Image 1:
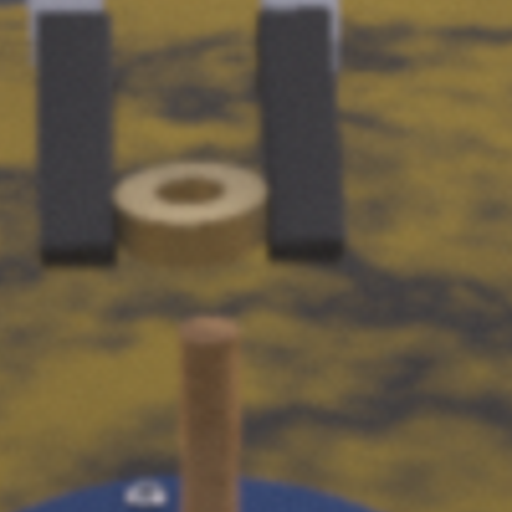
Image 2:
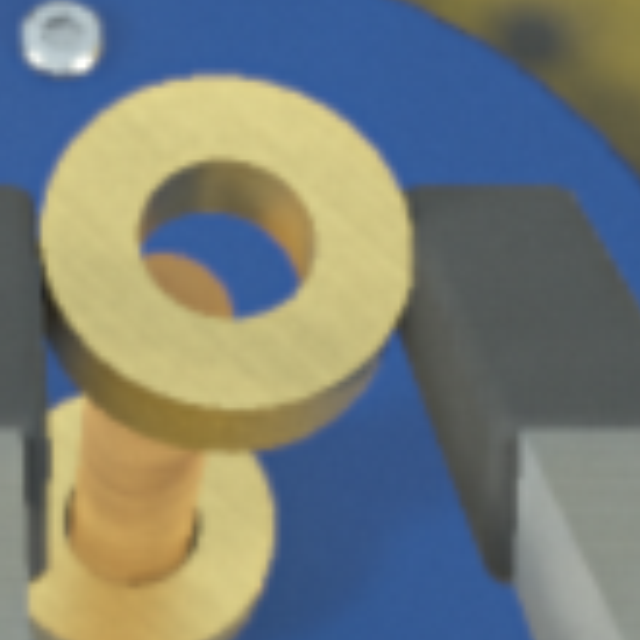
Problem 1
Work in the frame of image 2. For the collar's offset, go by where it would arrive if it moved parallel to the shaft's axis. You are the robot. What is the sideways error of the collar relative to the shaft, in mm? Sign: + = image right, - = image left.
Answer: +2.3 mm
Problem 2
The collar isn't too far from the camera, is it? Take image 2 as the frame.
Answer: No, it isn't.
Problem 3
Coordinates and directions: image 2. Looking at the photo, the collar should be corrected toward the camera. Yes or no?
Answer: No
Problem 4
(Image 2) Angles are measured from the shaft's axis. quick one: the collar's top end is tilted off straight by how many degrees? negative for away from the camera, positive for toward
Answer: -4°
